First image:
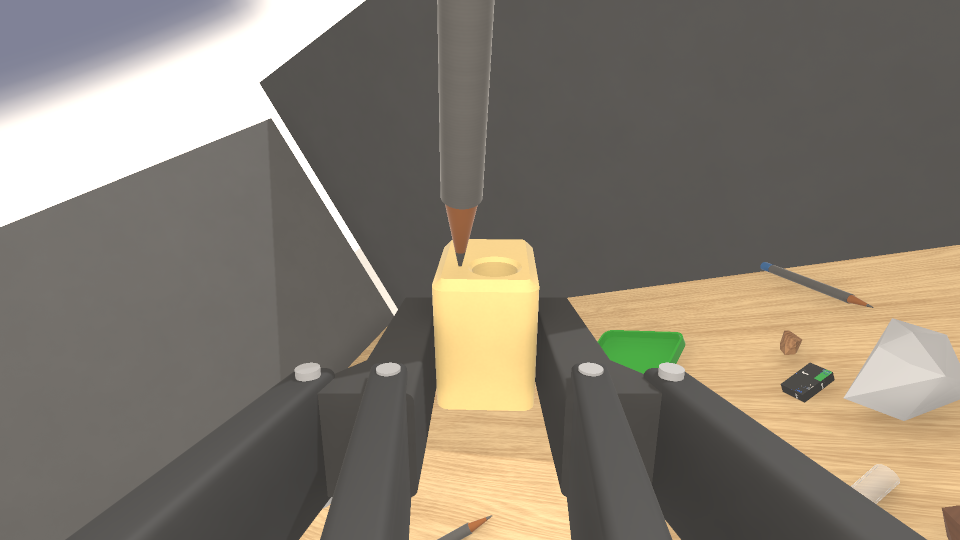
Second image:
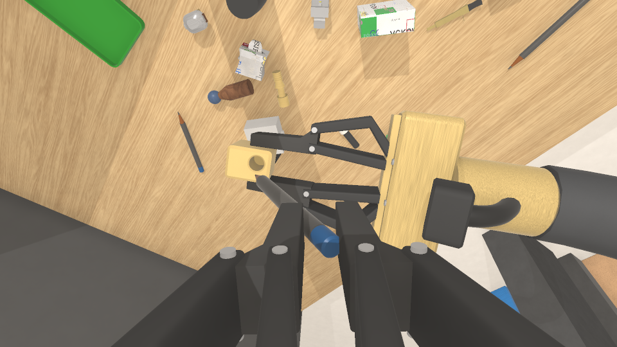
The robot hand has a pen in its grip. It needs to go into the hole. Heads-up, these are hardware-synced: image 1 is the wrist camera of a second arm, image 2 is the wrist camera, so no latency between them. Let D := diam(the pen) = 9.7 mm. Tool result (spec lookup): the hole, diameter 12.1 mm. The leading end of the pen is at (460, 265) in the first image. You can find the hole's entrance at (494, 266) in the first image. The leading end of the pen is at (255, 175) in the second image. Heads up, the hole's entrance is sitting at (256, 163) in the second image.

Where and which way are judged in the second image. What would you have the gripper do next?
Swing the pen's back end 23° left, pivoting on its leading end. Shift the pen 0.0010 m right and 0.0091 m toward the top of the picture. Then slide it straight in.
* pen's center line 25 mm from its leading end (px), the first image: (461, 187)
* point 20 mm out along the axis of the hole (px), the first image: (495, 191)
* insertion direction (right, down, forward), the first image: [0.01, 0.92, 0.38]
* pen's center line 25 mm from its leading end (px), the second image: (263, 182)
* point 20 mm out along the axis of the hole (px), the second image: (251, 169)
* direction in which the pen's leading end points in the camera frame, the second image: [-0.38, -0.21, 0.90]
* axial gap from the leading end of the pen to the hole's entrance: 0.0003 m
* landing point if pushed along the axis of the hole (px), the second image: (255, 174)
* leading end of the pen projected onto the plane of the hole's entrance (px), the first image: (460, 266)
